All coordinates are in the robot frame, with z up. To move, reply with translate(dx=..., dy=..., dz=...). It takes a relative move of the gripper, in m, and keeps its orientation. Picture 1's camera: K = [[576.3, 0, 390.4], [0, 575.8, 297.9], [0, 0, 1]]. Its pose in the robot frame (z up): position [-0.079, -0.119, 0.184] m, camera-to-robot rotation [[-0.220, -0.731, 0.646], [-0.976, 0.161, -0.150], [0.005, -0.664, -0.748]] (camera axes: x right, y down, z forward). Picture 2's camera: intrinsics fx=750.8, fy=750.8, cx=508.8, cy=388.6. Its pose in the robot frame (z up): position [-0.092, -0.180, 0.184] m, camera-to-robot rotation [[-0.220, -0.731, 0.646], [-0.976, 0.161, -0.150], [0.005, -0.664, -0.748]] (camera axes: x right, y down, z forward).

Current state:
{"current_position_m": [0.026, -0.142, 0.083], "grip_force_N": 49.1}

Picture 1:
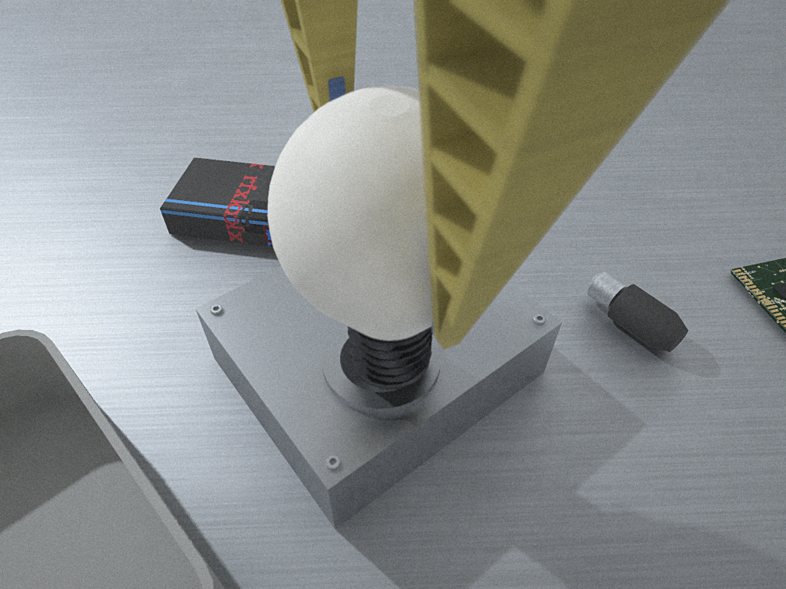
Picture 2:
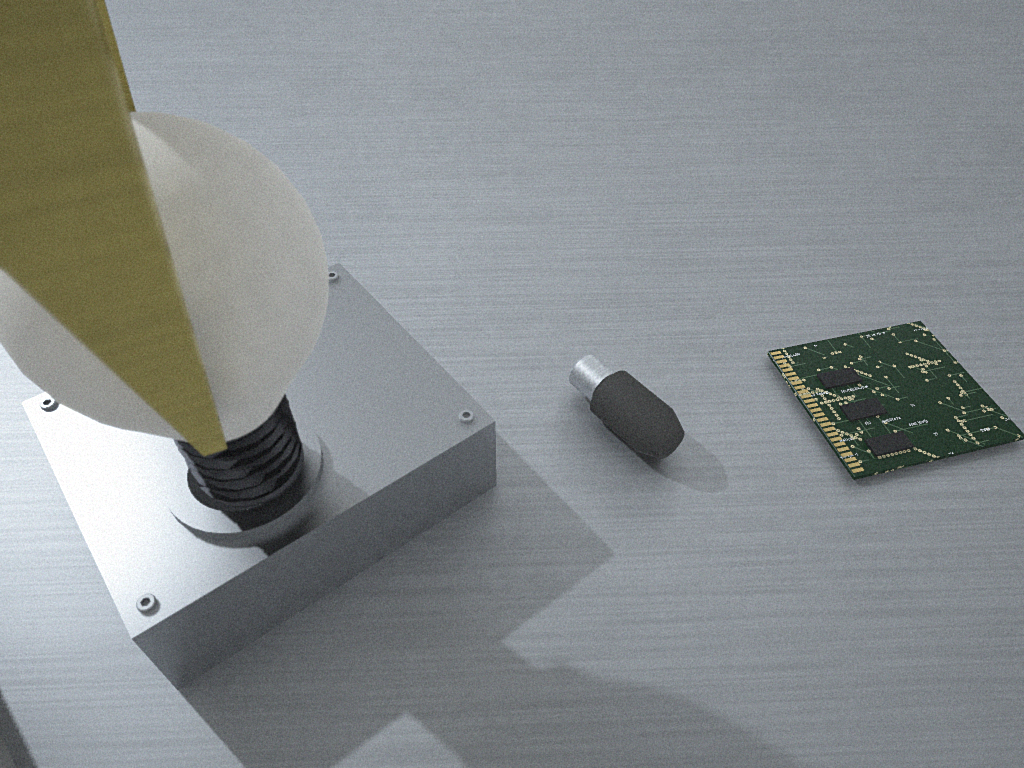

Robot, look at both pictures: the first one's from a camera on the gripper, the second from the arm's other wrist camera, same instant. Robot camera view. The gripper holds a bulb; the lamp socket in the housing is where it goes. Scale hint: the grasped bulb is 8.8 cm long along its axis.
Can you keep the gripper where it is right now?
translate(dx=0.000, dy=0.000, dz=0.000)

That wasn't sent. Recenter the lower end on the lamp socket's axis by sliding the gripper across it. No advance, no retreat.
translate(dx=0.002, dy=0.003, dz=0.000)
